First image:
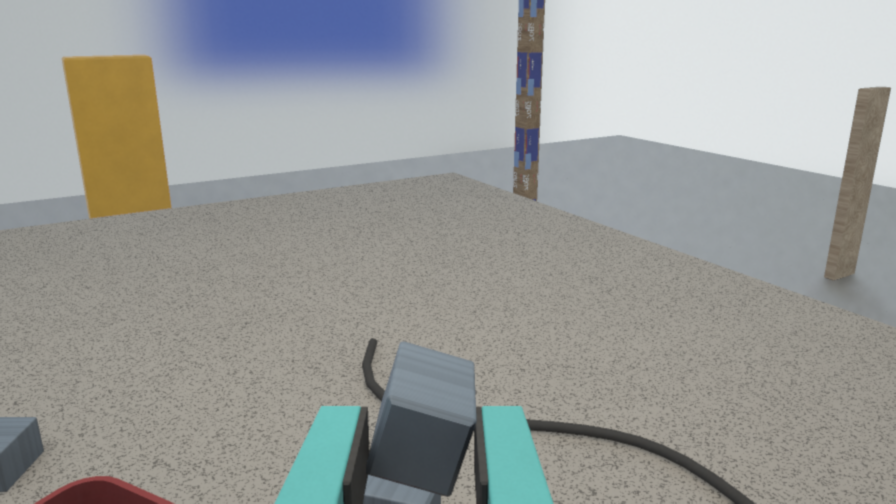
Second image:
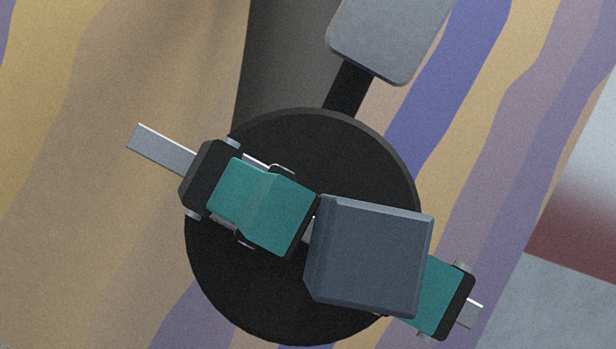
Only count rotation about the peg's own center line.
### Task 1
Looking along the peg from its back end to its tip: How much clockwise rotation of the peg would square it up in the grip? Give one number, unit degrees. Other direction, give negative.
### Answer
-17

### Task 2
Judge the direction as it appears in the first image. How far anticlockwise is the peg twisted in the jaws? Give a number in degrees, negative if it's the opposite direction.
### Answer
-17

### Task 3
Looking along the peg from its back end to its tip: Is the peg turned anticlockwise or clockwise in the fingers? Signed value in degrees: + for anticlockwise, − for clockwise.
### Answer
-17

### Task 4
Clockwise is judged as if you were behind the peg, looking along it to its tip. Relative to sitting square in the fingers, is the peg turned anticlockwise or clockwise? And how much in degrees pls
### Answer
clockwise, 17 deg
